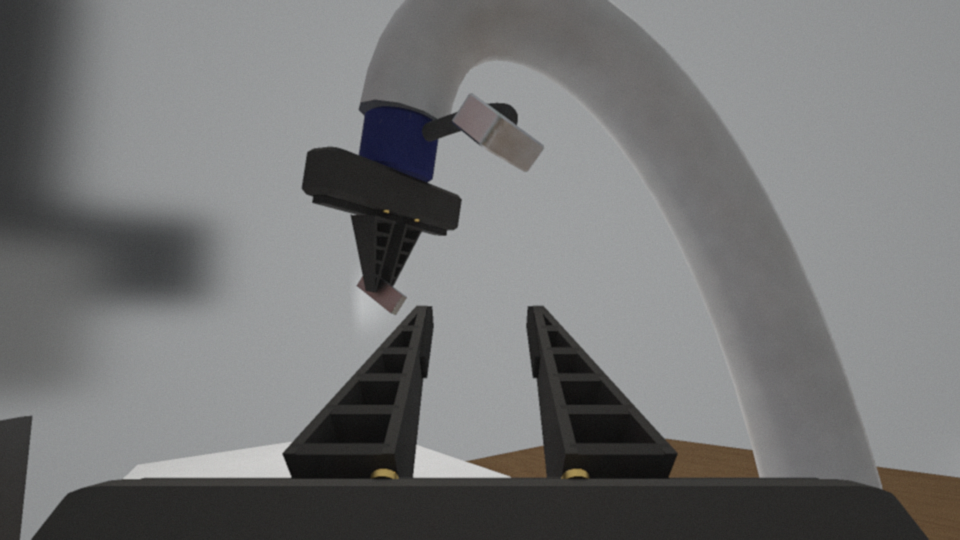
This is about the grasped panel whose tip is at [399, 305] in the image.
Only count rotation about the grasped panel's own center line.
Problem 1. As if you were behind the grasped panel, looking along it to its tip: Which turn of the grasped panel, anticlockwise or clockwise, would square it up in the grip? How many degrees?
clockwise, 13.0°
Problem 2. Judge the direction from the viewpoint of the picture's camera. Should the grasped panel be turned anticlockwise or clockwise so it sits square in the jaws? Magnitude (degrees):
anticlockwise, 13.0°
